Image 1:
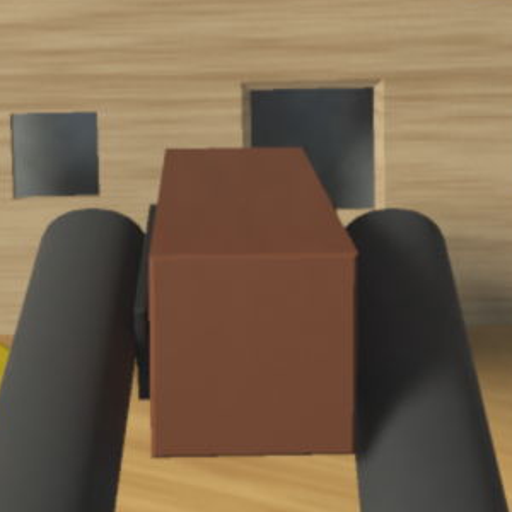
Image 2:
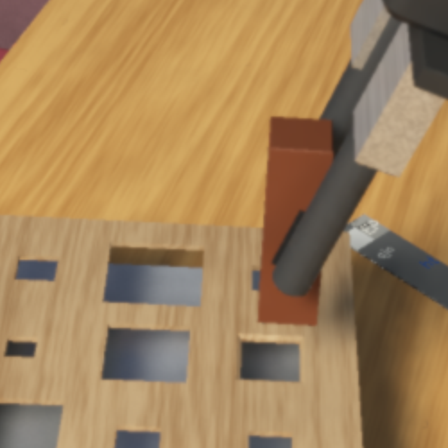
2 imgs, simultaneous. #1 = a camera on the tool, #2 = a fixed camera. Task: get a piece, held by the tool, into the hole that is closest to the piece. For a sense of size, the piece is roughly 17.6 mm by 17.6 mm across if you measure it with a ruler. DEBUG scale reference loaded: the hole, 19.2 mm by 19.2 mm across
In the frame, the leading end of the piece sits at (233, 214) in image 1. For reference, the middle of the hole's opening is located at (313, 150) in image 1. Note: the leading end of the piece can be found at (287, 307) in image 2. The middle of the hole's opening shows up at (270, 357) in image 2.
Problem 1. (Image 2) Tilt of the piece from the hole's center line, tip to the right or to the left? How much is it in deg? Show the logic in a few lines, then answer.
Tip at (287, 307)
50 mm back along its center line: (298, 167)
If it were straight, that would be at (298, 172)
The difference has a component of 0.6 px to the left
At about 3.55 px/mm, that's 0.6 / 3.55 = 0.2 mm
Its back end leans asin(0.2 / 50) = 0° that way
So: 0°

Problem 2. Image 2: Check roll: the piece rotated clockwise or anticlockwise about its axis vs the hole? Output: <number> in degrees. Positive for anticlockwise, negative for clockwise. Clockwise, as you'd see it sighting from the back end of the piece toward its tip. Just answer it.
-1

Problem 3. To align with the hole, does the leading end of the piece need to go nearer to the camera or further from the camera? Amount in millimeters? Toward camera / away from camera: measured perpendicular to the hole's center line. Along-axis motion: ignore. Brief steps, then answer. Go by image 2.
Tip at (287, 307), hole at (270, 357)
Gap along the axis ≈ 31.9 mm
Pushed straight in, it lands at (280, 383)
Its miss has a component of 24.8 px nearer to the camera
Scale that way ≈ 2.15 px/mm
Offset = 24.8 / 2.15 = 11.5 mm
So: further, 11.5 mm
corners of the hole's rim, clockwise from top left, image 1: (250, 90), (374, 87), (376, 211), (252, 213)
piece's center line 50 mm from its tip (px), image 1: (248, 320)
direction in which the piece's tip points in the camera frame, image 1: [-0.05, -0.09, 0.99]
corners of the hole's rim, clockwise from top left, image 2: (241, 336), (300, 339), (300, 379), (240, 376)
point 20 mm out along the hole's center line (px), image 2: (274, 310)
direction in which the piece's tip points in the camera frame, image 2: [-0.07, 0.80, 0.60]
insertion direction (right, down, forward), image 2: [-0.08, 0.77, 0.63]
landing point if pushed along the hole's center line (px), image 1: (237, 173)
